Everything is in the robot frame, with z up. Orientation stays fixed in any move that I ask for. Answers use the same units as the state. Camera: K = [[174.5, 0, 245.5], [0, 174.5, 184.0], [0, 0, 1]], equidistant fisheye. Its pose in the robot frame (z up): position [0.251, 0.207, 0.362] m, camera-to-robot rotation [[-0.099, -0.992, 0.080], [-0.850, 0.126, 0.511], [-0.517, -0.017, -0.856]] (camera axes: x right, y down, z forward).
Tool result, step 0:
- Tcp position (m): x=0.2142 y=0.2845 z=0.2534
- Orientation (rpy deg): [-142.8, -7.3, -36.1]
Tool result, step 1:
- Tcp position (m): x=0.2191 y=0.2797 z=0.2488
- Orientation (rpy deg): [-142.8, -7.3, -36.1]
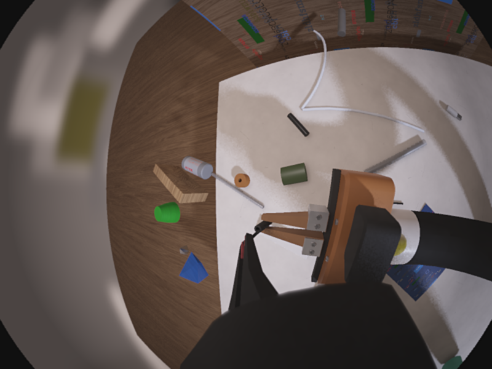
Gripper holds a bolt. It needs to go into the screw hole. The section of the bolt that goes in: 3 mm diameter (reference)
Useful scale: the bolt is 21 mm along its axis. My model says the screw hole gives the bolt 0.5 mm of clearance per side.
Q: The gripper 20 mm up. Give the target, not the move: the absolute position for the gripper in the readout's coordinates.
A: x=0.2191 y=0.2797 z=0.2688
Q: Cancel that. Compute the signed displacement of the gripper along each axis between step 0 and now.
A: x=0.0049 y=-0.0048 z=-0.0046
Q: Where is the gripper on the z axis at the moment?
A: 0.2488
